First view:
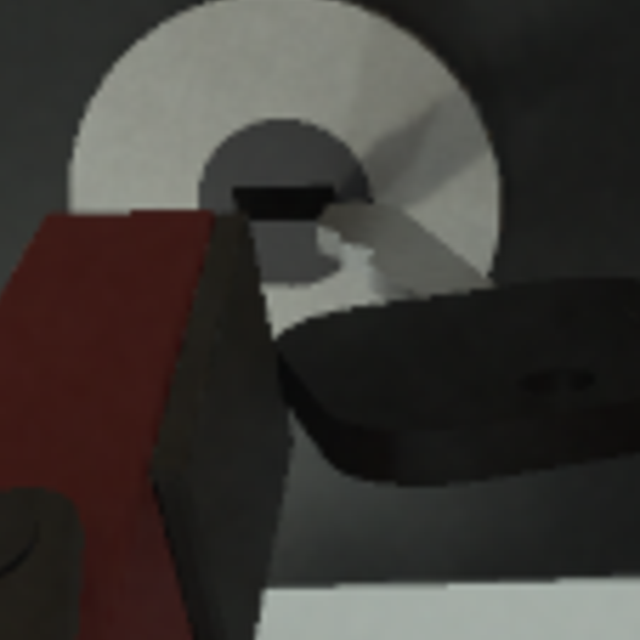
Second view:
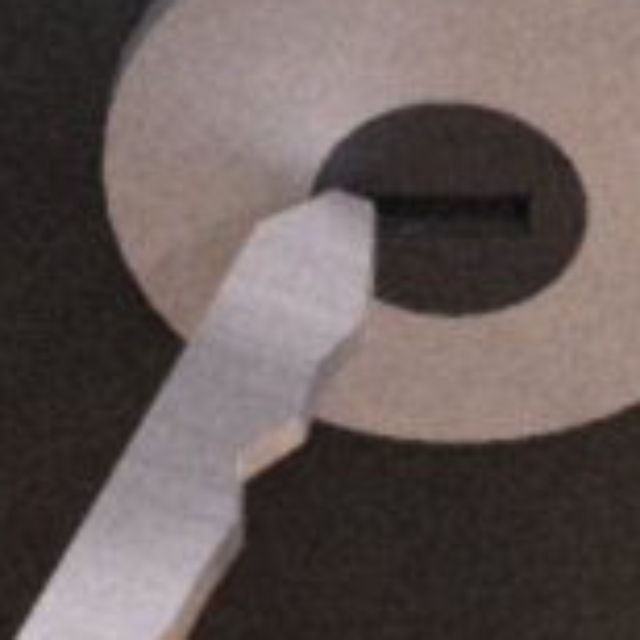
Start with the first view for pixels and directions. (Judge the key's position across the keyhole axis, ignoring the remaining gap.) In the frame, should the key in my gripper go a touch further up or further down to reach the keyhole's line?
up

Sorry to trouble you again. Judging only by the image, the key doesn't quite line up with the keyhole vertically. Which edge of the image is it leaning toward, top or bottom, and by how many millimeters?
Bottom, 1 mm

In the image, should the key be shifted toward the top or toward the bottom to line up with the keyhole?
Toward the top

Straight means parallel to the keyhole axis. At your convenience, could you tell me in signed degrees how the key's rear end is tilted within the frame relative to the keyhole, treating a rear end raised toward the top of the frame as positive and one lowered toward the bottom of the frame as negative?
+2°

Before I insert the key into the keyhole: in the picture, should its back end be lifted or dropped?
Dropped

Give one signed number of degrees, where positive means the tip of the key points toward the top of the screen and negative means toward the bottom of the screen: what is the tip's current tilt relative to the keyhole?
-2

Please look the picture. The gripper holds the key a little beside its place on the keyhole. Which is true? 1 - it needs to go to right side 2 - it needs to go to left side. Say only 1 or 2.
2

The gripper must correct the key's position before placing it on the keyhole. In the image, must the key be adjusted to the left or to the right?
To the left

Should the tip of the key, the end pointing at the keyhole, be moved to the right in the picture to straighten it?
Yes

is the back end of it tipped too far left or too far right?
right

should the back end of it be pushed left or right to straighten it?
left
